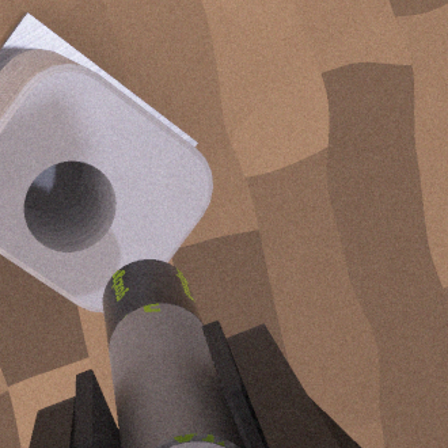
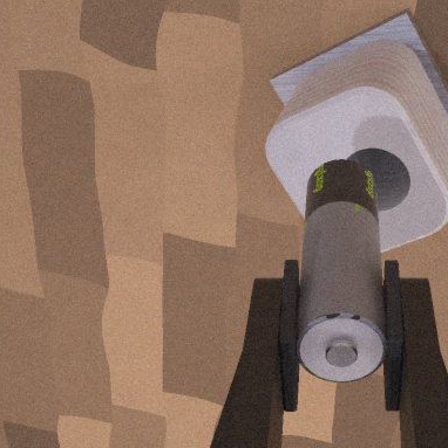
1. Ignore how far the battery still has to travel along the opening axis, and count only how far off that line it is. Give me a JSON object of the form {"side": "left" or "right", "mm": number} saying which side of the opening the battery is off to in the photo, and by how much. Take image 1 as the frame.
{"side": "right", "mm": 7}

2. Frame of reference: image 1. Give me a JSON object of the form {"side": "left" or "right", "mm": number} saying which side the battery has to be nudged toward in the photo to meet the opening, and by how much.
{"side": "left", "mm": 7}

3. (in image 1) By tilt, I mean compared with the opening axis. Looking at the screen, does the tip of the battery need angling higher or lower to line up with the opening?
Lower

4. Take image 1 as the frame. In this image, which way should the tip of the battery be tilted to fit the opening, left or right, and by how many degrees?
Left, 10 degrees

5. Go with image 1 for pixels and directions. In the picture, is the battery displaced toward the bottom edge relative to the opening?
Yes
